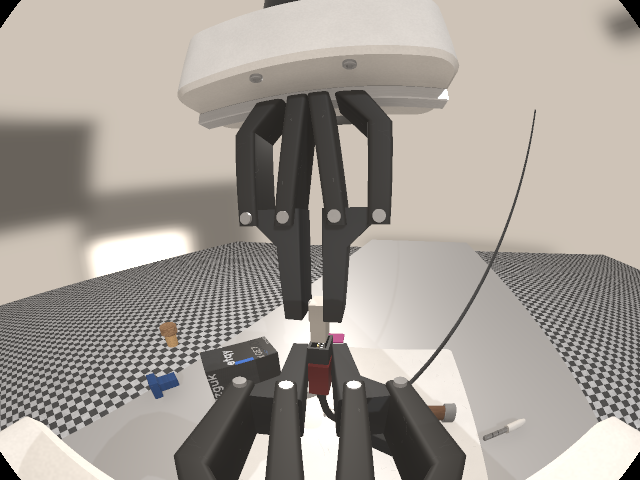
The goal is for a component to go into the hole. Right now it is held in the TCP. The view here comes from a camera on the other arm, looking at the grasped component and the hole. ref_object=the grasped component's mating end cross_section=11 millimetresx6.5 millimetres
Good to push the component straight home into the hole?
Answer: Yes. It's lined up and straight, so guide it straight in.
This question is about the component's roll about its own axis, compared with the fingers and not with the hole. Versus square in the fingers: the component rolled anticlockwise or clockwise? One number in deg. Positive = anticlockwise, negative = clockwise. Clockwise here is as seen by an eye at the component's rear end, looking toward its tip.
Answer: 0
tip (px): (320, 337)
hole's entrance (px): (320, 341)
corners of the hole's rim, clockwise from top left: (315, 335), (329, 336), (325, 348), (310, 346)
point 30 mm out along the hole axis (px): (319, 278)
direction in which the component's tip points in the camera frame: [0.02, 1.00, 0.09]
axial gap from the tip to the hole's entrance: 2.2 mm
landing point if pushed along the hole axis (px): (320, 341)
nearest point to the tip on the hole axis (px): (320, 337)
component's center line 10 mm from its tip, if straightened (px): (320, 317)
